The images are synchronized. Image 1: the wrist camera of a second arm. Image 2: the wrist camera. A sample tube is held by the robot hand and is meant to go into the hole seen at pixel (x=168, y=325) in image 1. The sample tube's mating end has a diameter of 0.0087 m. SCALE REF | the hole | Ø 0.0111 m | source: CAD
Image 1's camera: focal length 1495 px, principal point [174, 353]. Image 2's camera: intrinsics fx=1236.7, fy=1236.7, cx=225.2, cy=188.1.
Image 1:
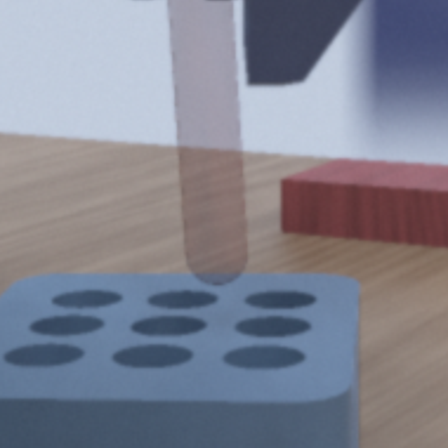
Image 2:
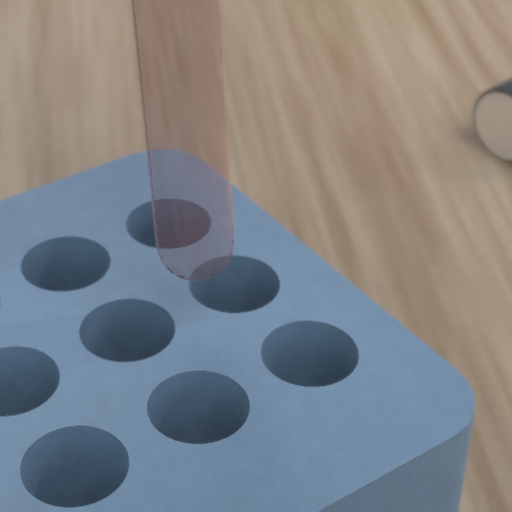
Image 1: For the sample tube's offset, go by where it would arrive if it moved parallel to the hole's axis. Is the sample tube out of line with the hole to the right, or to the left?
right

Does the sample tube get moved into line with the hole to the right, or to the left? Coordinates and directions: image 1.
left

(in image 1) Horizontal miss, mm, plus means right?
7.3 mm

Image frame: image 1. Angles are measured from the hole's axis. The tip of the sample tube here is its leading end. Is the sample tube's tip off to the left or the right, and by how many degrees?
The right, 2.2°

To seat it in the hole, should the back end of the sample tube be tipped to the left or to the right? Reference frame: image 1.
right

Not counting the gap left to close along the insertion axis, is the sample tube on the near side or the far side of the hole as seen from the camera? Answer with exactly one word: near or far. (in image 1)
near

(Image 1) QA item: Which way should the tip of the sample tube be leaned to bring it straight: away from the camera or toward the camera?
The tip should be leaned 2.0° away from the camera.

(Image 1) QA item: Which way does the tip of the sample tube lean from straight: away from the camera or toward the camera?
The tip leans 2.0° toward the camera.
